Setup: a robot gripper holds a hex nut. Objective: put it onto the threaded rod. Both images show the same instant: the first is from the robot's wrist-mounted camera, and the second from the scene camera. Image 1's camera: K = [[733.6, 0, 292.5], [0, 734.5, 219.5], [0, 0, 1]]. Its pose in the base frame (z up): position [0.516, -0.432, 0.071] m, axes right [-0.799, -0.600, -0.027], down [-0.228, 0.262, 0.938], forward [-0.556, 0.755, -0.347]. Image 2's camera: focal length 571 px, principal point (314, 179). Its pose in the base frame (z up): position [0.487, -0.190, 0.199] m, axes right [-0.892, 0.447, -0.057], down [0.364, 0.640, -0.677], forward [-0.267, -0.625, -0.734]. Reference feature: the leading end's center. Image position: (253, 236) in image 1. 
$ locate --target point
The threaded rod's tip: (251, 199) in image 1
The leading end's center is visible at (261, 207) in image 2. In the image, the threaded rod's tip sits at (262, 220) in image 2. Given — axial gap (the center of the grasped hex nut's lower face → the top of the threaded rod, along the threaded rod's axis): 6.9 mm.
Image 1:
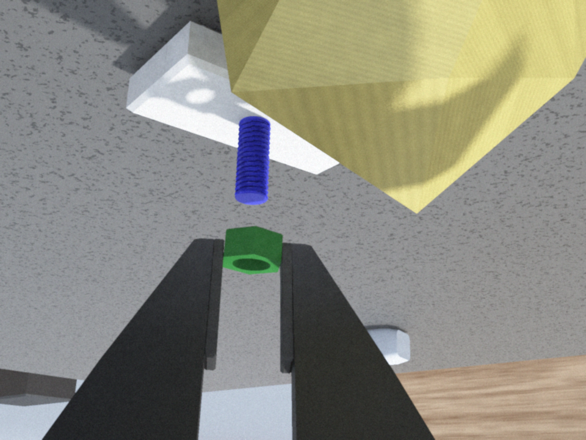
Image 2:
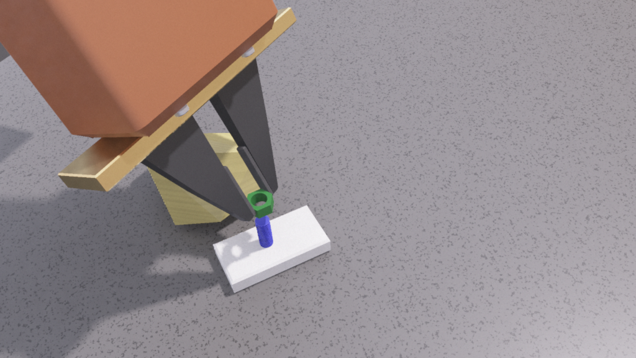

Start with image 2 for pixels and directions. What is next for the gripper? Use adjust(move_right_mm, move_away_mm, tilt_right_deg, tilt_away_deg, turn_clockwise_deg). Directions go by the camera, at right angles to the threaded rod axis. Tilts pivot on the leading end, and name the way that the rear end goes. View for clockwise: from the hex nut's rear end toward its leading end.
adjust(-0.6, -0.5, 2, 0, 0)
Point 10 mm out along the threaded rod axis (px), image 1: (248, 253)
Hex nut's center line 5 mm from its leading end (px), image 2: (259, 199)
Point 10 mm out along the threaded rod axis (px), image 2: (258, 203)
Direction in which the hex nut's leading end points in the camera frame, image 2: [0.10, 0.67, 0.74]
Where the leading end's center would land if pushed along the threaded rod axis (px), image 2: (263, 219)
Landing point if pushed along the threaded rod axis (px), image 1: (255, 199)
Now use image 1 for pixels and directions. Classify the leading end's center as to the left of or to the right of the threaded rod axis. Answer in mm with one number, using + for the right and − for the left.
0.7
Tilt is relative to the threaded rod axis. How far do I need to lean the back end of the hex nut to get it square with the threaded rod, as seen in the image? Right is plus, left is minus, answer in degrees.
2°
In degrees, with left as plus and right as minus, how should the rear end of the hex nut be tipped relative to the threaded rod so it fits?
-2°
